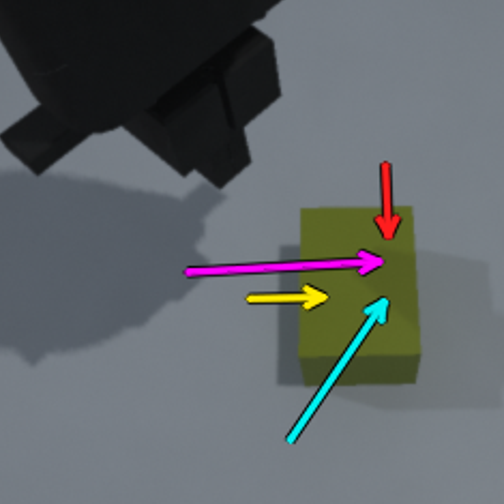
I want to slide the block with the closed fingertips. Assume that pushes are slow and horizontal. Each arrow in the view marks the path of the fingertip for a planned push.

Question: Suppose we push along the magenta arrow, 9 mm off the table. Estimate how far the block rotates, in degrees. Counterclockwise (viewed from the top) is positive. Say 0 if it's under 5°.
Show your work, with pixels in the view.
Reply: The push goes from (188, 272) to (378, 261).
In the view, it goes mostly right.
The center of mass is at (358, 296). Projected to the push's height, it's at (358, 304).
The push's line passes above the center of mass.
Pushing right, above the center of mass, turns it clockwise.
Answer: -46
